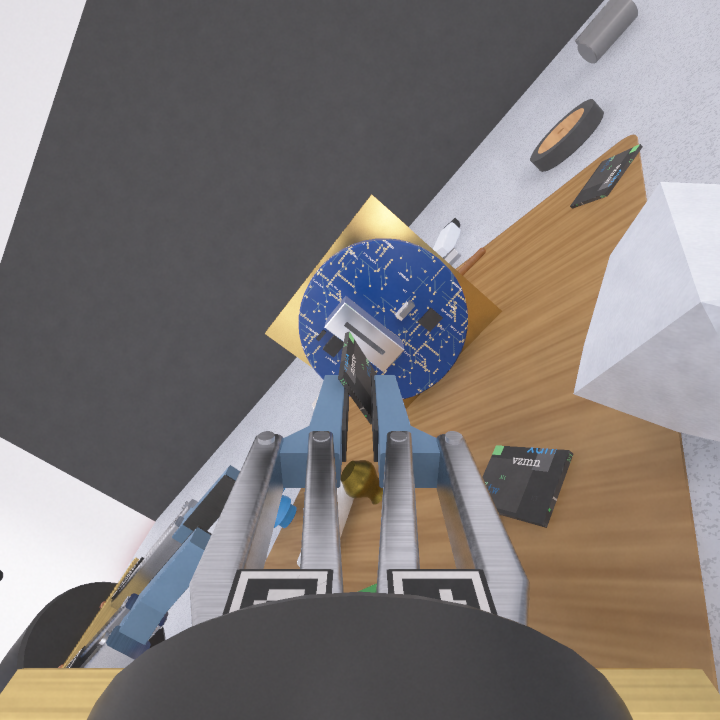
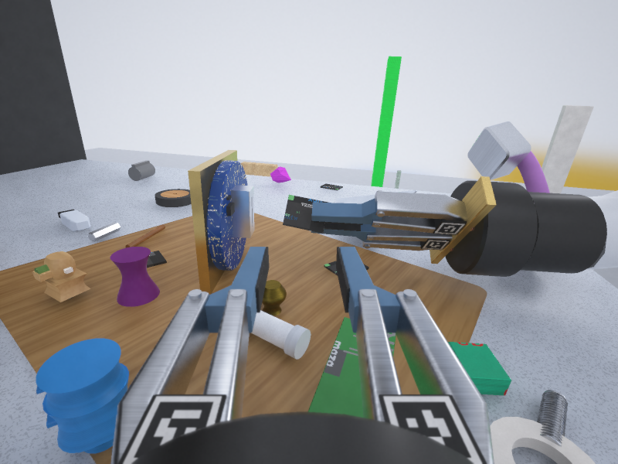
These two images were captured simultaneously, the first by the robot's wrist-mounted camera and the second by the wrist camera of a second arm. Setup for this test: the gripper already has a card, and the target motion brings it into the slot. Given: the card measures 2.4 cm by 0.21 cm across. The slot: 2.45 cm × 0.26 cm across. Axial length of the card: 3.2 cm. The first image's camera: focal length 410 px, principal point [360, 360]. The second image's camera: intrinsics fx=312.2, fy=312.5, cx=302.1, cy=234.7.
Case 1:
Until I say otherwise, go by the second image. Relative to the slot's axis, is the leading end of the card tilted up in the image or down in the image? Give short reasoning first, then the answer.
Leading end at [285, 209]
20 mm back along its center line: [310, 214]
If it were straight, that would be at [311, 211]
The difference has a component of 3.6 px down in the image
At about 1.3 px/mm, that's 3.6 / 1.3 = 2.8 mm
Its back end leans asin(2.8 / 20) = 8° that way, so its leading end points up in the image
Final answer: up
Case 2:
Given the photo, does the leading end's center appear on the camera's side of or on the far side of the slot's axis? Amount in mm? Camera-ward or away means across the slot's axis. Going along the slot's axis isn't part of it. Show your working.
The second image: leading end at [285, 209], slot at [252, 212]
The first image: leading end at [361, 353], slot at [364, 338]
Let g be the gap along the axis, d the offset away from the second image's camera, and s the offset downward in the second image
s ≈ -3.4 mm
In the second image it looks 25.9 mm out along the axis: 0.98 g + 0.2 d = 25.9
In the first image it looks -1.7 mm across the axis (right is positive): 0.87 d + 0.49 s = -1.7
Solving: g = 26.4 mm, d = 0.0 mm
Final answer: 0.0 mm
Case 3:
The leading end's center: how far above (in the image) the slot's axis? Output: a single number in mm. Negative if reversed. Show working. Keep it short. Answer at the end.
Leading end at [285, 209], slot at [252, 212]
Gap along the axis ≈ 26.4 mm
Pushed straight in, it lands at [252, 207]
Its miss has a component of 4.3 px up in the image
Scale that way ≈ 1.28 px/mm
Offset = 4.3 / 1.28 = 3.4 mm
Final answer: 3.4
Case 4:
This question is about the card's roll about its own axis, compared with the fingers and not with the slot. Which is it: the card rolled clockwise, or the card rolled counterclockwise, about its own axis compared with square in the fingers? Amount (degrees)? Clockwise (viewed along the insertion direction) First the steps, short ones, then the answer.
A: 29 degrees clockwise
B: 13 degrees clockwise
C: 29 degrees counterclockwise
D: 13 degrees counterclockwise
Across its leading end, its midline runs from [282, 224] to [289, 194]
Square in the fingers, that would run from [281, 222] to [290, 197]
So it's rolled about 29° counterclockwise
Final answer: C
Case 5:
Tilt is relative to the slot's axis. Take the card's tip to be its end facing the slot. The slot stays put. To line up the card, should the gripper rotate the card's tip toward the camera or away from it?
Rotate the tip 8° toward the camera.
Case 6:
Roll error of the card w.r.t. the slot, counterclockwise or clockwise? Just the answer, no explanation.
clockwise
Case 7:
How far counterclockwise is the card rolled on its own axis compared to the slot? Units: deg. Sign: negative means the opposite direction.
-22
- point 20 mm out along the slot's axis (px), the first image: [365, 354]
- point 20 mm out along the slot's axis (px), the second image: [277, 213]
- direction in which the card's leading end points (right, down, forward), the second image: [-0.96, -0.21, 0.17]
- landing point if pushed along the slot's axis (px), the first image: [361, 333]
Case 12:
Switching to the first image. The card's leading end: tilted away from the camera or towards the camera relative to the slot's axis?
towards
